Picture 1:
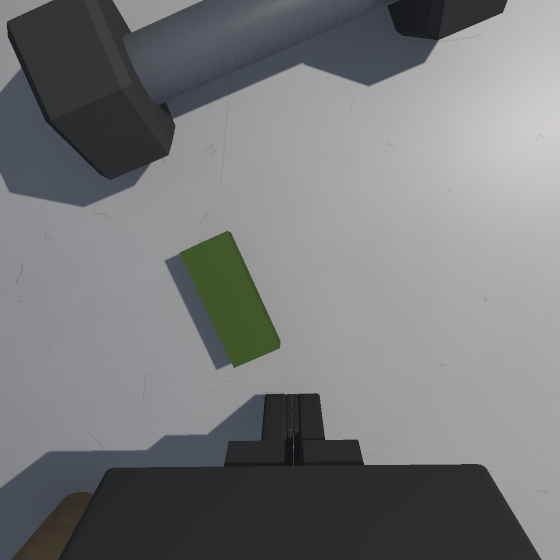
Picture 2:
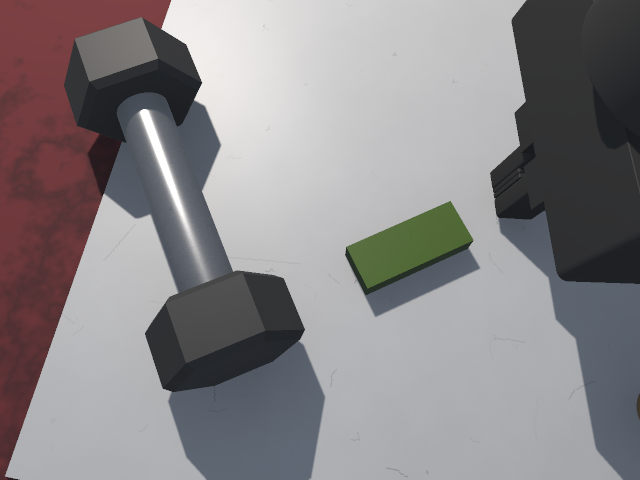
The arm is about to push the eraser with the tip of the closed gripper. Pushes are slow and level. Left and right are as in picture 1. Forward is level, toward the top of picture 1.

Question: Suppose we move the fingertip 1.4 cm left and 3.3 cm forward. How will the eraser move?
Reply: It slides along with almost no turn.

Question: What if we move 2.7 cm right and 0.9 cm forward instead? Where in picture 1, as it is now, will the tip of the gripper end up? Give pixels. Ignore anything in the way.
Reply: [351, 391]
